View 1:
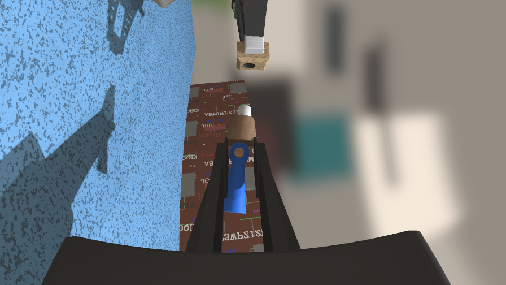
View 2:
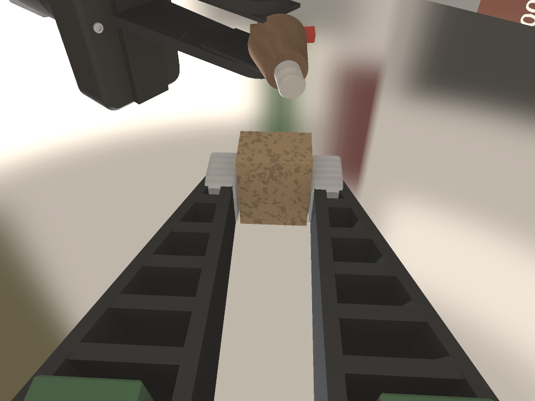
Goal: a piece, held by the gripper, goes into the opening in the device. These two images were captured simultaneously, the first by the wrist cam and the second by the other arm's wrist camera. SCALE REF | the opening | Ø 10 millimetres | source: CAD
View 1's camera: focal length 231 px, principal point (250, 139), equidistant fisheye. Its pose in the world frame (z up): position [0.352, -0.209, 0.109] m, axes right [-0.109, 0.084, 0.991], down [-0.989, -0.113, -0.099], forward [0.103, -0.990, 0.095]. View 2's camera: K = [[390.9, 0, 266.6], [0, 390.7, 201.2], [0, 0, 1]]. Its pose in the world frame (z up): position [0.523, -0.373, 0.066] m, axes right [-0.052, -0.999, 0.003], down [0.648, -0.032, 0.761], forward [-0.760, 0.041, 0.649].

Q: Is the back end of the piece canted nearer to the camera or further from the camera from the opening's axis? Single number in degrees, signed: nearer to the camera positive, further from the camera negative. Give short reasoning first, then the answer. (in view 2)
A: Tip at (292, 88)
30 mm back along its center line: (276, 40)
If it were straight, that would be at (292, 49)
The difference has a component of 9.3 px nearer to the camera
At about 2.46 px/mm, that's 9.3 / 2.46 = 3.8 mm
Its back end leans asin(3.8 / 30) = 7° that way, so its tip points further from the camera
Answer: +7
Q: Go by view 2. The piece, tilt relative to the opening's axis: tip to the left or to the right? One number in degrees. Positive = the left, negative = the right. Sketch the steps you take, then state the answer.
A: Tip at (292, 88)
30 mm back along its center line: (276, 40)
If it were straight, that would be at (292, 49)
The difference has a component of 16.6 px to the left
At about 2.51 px/mm, that's 16.6 / 2.51 = 6.6 mm
Its back end leans asin(6.6 / 30) = 13° that way, so its tip points to the right
Answer: -13
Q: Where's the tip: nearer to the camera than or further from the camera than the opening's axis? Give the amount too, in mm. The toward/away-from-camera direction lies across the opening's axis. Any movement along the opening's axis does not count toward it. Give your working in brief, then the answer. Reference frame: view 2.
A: View 2: tip at (292, 88), opening at (274, 152)
View 1: tip at (244, 108), opening at (249, 65)
Let g be the gap along the axis, d the offset away from view 2's camera, and s the offset to the right in view 2
s ≈ 5.1 mm
In view 2 it looks 22.7 mm out along the axis: 0.63 g - 0.78 d + 0.03 s = 22.7
In view 1 it looks 31.2 mm out along the axis: 0.91 g + 0.03 d + 0.42 s = 31.2
Solving: g = 32.0 mm, d = -3.0 mm
Answer: Nearer, 3.0 mm
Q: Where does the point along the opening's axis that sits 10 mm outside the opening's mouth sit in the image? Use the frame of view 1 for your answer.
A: (249, 77)
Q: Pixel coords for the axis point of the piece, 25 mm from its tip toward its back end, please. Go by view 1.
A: (241, 139)
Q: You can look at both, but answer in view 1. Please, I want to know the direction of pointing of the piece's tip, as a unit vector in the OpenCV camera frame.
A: [0.10, -0.94, 0.34]
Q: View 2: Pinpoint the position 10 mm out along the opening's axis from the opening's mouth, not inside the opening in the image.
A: (275, 132)
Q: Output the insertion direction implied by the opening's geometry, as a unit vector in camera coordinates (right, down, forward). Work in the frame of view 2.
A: [-0.05, 0.72, -0.69]
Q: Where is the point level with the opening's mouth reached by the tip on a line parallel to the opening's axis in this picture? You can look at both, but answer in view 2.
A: (291, 145)
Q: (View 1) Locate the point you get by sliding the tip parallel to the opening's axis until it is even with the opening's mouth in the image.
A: (244, 68)
